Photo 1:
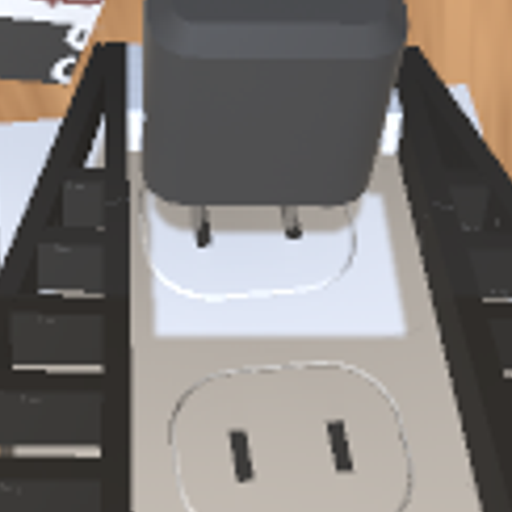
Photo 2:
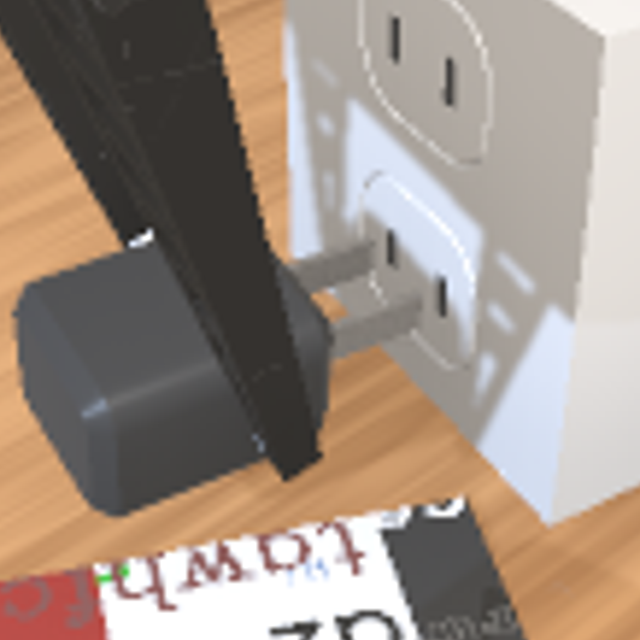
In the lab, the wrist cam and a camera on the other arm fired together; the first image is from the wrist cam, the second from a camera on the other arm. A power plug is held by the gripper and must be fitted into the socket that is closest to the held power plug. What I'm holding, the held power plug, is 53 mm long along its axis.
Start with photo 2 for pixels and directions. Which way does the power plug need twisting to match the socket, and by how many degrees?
Counterclockwise, 7°
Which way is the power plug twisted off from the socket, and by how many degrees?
Clockwise, 7°
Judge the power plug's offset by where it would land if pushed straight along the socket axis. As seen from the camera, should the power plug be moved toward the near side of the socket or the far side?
far
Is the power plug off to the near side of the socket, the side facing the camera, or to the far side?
near
